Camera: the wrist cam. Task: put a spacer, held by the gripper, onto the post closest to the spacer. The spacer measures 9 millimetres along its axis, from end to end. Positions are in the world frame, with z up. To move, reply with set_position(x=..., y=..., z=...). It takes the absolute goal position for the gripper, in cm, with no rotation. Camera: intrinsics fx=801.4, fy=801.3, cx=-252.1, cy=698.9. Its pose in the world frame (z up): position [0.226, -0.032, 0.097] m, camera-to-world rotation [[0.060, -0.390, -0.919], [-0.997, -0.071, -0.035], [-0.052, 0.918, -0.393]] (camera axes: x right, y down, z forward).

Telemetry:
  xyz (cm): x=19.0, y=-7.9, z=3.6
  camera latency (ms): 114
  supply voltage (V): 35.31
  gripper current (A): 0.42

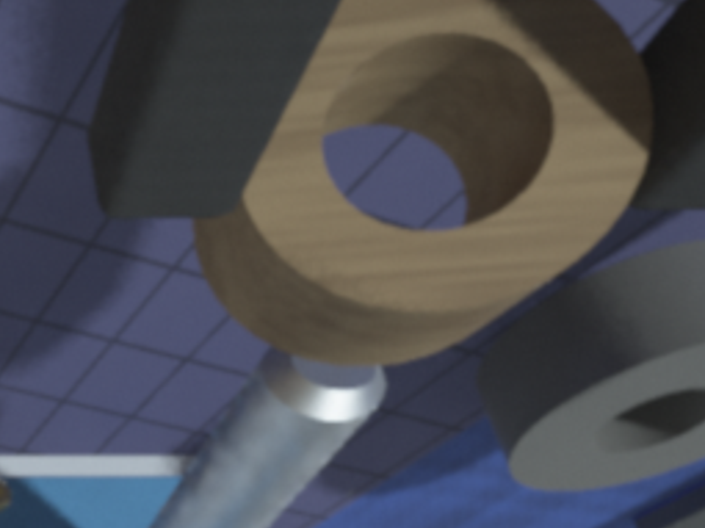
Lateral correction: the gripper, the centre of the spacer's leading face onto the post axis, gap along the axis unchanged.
set_position(x=19.1, y=-8.5, z=3.7)
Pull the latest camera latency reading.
114 ms
